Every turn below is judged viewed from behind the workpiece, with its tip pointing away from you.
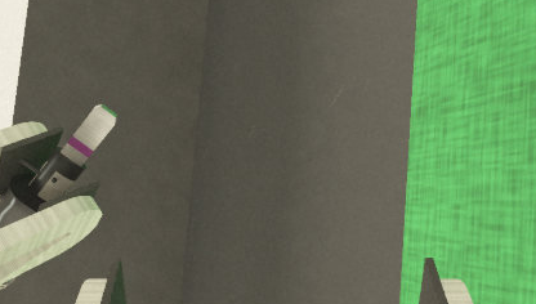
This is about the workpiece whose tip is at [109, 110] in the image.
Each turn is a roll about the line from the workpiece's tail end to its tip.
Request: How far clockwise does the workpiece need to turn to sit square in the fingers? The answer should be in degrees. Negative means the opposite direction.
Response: -30.2
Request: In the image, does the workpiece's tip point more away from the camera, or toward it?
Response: toward
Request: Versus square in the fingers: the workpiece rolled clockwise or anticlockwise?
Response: clockwise
